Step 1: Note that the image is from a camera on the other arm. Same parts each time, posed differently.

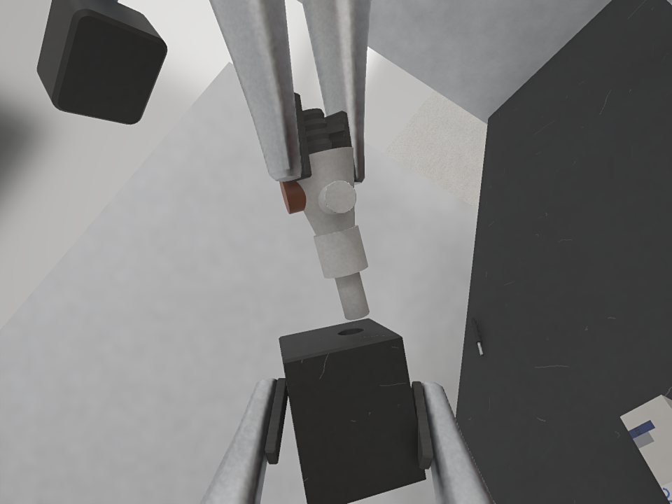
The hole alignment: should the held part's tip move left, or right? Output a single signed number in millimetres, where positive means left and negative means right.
2.5
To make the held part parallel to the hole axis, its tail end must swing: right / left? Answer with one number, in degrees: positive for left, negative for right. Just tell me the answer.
-5
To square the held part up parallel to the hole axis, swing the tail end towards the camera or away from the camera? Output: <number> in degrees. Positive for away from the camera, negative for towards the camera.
7
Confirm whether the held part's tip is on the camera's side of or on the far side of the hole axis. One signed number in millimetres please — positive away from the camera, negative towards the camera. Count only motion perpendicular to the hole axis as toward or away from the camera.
-1.5
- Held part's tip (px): (357, 315)
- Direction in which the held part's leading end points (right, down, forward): [0.25, 0.96, 0.11]
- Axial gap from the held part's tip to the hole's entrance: 4.2 mm

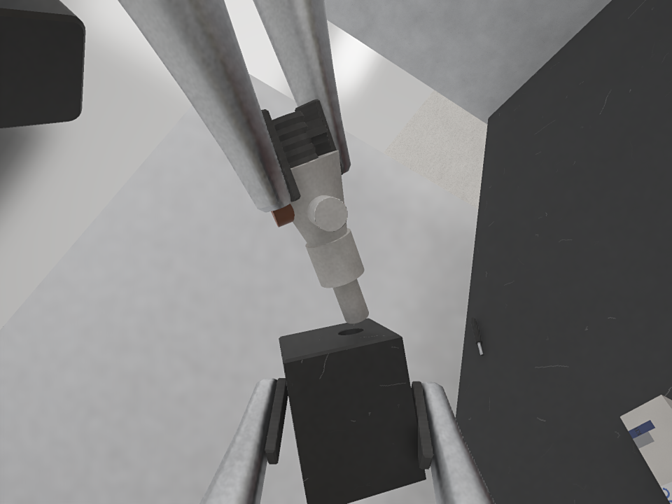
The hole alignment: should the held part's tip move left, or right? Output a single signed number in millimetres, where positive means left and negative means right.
2.4
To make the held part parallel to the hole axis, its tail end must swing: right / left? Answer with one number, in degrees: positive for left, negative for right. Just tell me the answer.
-10
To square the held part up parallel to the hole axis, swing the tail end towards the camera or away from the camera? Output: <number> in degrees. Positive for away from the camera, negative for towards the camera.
16
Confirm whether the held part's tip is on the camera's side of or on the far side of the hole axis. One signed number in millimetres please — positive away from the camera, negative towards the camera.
-1.3
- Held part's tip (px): (357, 317)
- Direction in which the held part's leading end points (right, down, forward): [0.33, 0.90, 0.27]
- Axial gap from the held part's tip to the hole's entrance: 3.7 mm

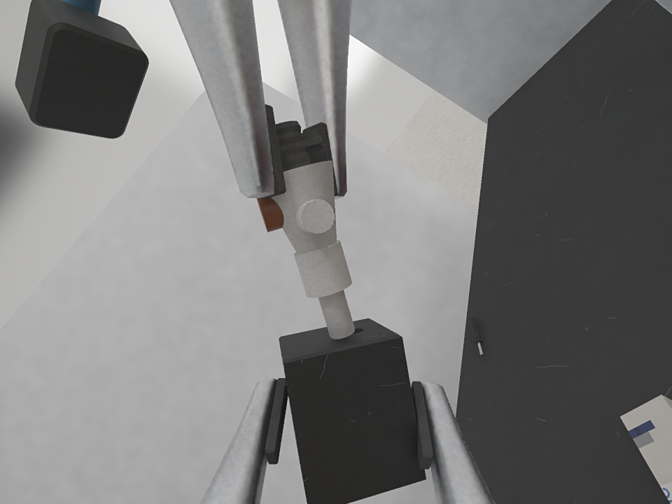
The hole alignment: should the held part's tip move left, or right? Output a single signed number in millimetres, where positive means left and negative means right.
-2.2
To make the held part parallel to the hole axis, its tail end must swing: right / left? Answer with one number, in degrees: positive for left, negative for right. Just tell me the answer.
-7
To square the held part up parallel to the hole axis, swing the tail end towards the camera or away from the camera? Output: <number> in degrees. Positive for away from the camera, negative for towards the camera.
8
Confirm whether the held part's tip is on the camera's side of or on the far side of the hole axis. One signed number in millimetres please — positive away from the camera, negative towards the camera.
-4.9
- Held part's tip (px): (342, 333)
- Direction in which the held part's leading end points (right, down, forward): [0.28, 0.95, 0.14]
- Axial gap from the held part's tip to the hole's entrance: 0.9 mm

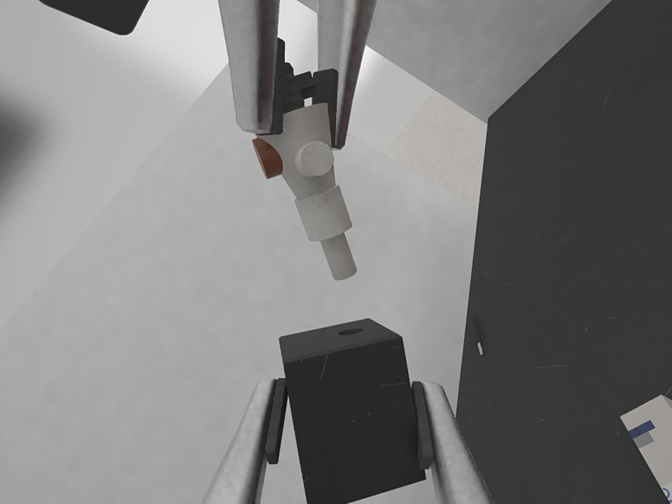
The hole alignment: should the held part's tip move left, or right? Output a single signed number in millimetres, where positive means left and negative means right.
1.1
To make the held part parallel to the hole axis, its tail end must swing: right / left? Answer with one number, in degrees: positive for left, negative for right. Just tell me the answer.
-9
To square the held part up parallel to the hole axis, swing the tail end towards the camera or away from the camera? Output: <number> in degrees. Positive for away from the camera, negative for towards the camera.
15
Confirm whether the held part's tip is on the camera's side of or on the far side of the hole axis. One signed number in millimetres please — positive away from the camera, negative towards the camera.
-0.7
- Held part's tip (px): (345, 274)
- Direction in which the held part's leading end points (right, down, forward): [0.32, 0.91, 0.25]
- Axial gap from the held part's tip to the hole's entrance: 15.3 mm

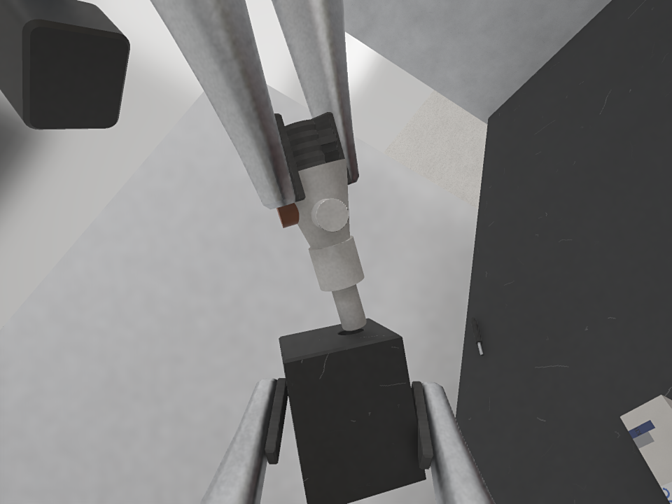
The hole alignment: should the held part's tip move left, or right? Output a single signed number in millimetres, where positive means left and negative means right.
1.3
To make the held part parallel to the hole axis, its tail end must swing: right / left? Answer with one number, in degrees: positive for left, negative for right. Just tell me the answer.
-6
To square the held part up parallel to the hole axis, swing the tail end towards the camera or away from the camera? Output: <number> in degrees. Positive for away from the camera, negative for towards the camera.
10
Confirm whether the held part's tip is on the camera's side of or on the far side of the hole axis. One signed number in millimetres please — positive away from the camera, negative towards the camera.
-1.0
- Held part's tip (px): (354, 325)
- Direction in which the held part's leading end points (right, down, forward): [0.27, 0.95, 0.17]
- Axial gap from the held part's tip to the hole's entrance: 1.7 mm

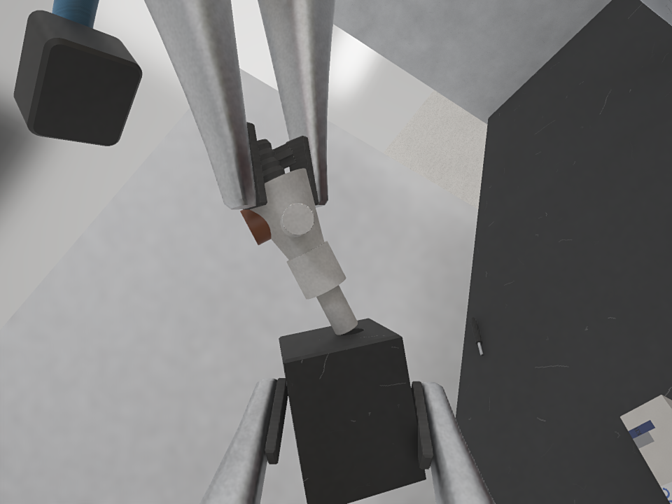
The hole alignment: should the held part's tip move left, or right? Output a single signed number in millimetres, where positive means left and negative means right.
-0.9
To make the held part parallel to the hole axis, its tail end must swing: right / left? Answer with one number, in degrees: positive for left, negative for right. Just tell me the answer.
-18
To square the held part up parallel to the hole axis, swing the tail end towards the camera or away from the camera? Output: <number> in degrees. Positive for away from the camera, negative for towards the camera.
4
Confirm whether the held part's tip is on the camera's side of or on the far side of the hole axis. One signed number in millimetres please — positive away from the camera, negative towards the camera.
-1.2
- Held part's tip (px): (347, 328)
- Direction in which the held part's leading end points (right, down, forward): [0.45, 0.89, 0.07]
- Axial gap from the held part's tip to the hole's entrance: 1.1 mm

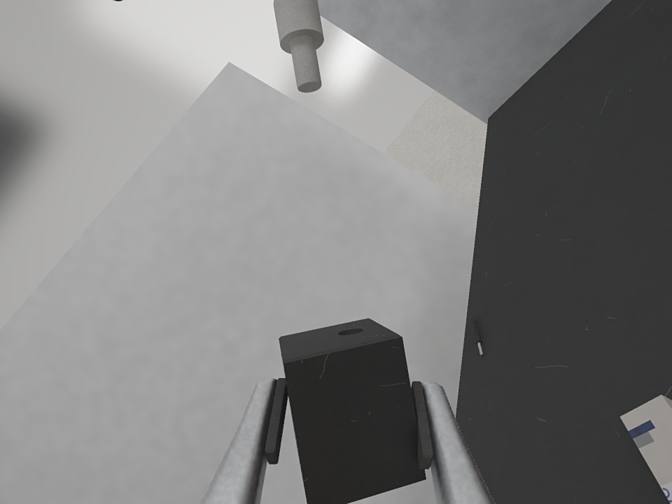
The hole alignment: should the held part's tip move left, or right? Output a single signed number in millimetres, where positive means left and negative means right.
0.0
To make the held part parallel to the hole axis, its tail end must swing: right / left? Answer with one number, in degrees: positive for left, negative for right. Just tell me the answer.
0
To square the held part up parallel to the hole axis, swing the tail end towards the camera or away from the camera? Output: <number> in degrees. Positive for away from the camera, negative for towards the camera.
0
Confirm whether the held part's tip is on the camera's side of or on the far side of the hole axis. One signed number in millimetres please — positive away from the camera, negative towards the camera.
0.0
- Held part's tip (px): (309, 87)
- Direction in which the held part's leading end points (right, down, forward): [0.17, 0.99, 0.00]
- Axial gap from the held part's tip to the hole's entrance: 66.7 mm

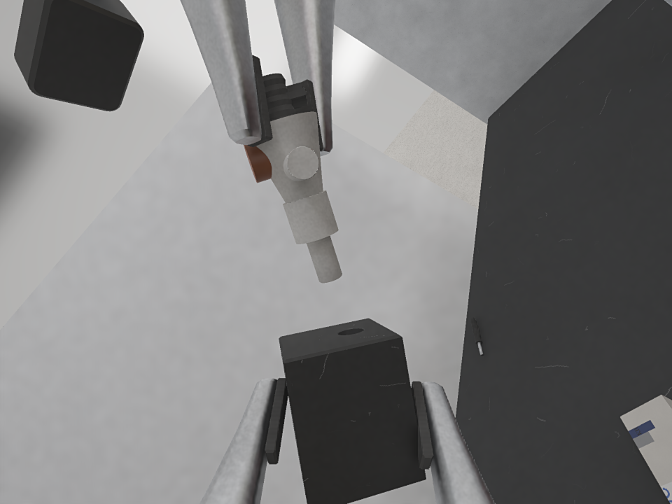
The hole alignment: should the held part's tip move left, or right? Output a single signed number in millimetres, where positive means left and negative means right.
-2.9
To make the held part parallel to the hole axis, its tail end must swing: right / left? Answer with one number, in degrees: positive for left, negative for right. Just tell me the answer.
-8
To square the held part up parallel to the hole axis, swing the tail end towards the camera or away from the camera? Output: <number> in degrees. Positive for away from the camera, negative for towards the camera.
12
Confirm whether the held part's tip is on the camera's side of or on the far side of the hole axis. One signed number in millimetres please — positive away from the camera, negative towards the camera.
2.0
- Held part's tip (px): (330, 278)
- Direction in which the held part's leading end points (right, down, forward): [0.30, 0.93, 0.20]
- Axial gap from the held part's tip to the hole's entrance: 14.8 mm
